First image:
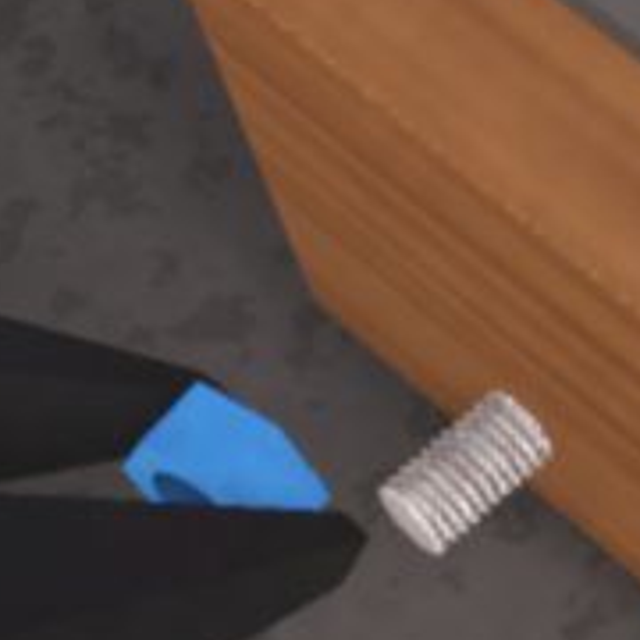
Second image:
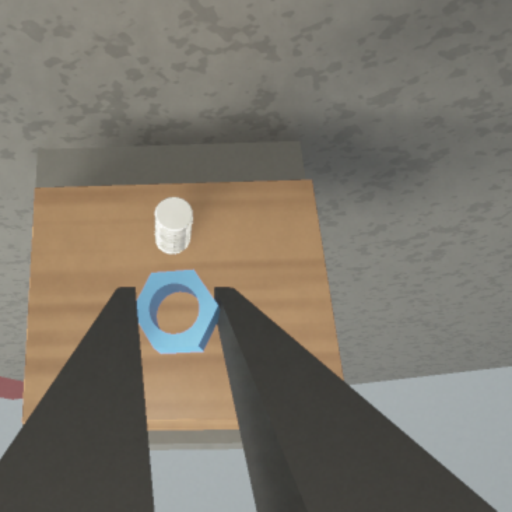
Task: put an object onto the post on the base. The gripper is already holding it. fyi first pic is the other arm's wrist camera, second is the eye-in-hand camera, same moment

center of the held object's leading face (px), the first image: (256, 449)
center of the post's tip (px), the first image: (408, 522)
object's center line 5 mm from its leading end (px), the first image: (214, 495)
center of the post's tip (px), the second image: (173, 213)
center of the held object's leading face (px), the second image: (180, 315)
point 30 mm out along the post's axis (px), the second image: (178, 139)
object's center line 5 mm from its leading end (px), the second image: (175, 310)
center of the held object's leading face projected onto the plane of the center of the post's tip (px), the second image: (178, 329)
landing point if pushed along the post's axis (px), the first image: (348, 373)
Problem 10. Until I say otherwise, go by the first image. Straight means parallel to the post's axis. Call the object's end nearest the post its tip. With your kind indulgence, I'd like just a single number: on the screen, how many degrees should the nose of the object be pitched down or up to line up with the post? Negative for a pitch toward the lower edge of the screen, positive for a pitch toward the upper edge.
-7°
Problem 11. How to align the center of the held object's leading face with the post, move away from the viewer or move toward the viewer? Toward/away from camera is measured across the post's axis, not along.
away
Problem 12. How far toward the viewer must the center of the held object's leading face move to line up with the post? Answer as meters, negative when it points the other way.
-0.0208
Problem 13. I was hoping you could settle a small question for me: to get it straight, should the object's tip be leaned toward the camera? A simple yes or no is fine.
Yes
